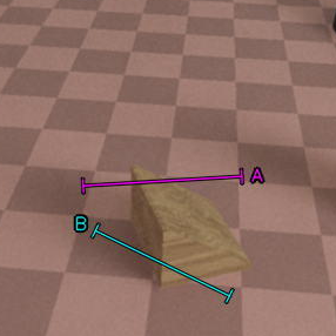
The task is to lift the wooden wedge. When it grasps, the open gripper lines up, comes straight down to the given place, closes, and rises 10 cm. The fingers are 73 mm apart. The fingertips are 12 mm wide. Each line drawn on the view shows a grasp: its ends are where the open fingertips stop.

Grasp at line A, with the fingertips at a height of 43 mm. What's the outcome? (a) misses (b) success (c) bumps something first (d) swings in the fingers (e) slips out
a
